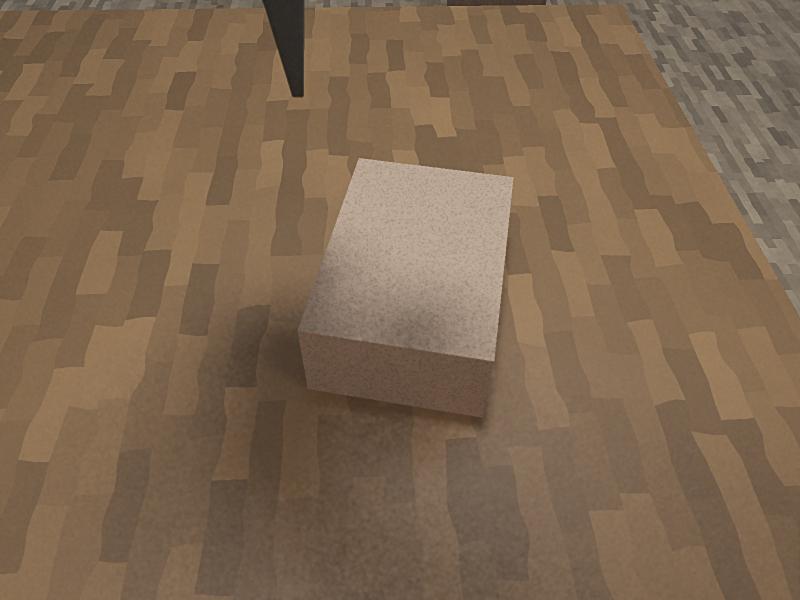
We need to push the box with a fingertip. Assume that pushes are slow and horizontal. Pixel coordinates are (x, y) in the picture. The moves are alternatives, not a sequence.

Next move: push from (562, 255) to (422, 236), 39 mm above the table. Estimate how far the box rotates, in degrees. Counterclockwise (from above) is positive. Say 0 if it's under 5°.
27

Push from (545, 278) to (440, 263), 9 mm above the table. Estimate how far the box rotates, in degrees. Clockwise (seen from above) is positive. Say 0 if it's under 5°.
-24

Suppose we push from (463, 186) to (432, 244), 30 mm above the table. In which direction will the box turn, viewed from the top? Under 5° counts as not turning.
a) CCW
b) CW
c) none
c

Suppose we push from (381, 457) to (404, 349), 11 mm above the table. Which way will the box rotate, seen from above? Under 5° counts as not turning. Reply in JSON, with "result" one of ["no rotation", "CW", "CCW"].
{"result": "no rotation"}

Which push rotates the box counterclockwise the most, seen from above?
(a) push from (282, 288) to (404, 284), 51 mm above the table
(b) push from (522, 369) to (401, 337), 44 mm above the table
(a)

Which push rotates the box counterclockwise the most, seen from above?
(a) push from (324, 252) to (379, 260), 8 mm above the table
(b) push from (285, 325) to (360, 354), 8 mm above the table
(b)
